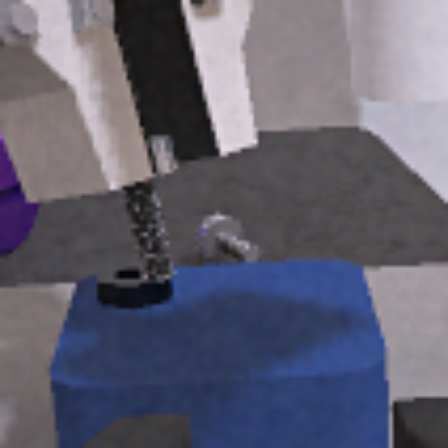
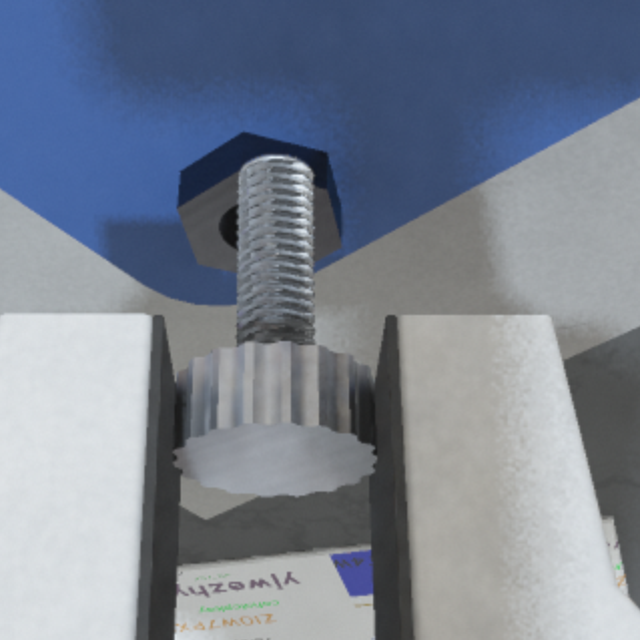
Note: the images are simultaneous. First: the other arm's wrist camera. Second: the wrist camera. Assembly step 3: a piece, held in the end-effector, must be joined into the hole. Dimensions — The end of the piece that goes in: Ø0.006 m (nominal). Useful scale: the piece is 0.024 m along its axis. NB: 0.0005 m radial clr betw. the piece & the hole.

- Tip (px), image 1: (159, 278)
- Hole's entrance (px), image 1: (134, 273)
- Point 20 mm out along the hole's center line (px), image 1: (124, 161)
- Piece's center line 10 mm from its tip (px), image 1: (146, 222)
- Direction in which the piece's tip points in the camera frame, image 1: [0.19, 0.95, 0.26]
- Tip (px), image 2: (275, 172)
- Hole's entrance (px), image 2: (260, 228)
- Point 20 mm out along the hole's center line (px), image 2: (253, 437)
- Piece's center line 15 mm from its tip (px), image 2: (275, 347)
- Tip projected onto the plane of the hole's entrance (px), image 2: (276, 166)
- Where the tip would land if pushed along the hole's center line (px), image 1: (159, 282)
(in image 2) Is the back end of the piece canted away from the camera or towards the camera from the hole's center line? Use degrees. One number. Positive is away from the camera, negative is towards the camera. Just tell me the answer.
+11
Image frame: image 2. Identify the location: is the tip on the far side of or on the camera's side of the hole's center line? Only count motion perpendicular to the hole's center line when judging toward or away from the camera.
Camera's side
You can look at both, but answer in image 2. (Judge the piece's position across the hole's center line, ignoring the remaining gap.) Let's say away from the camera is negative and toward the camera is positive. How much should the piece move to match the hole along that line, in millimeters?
-7.5 mm
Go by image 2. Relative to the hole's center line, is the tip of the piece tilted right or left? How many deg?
1 deg left
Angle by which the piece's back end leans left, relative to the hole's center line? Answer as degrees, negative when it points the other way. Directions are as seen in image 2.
-1
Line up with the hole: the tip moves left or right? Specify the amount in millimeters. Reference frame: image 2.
1.1 mm left
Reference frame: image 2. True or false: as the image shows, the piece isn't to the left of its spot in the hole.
True
